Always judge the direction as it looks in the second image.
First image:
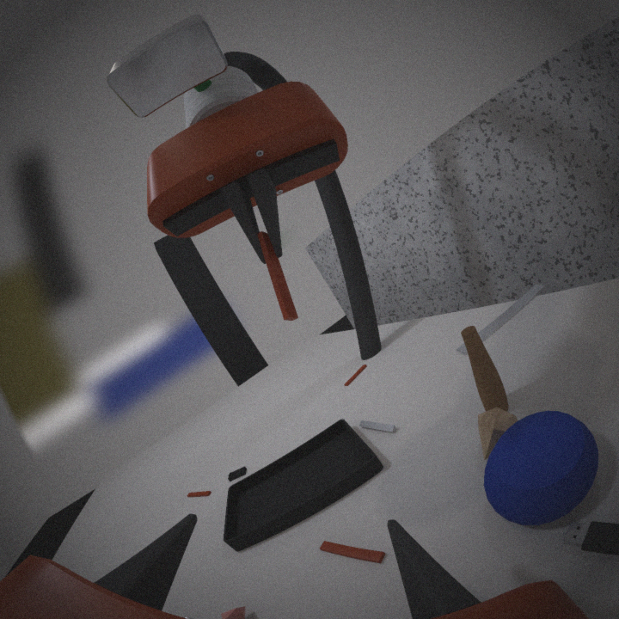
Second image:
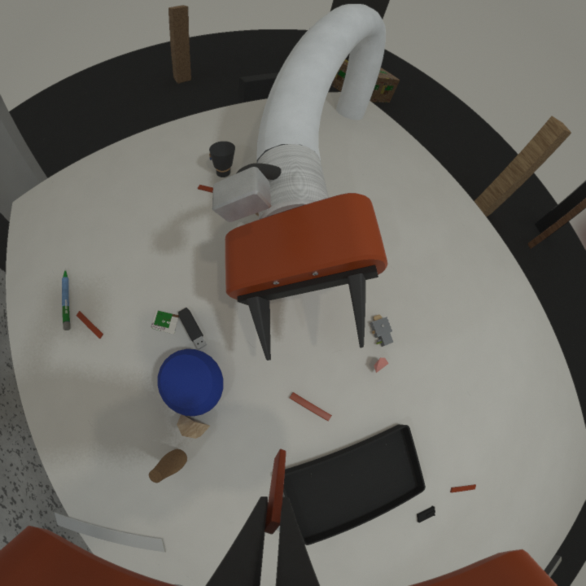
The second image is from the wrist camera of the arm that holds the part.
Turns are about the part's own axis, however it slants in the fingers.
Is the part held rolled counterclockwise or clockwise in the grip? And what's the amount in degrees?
Clockwise, 25.0°

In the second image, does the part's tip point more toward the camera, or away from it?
Away
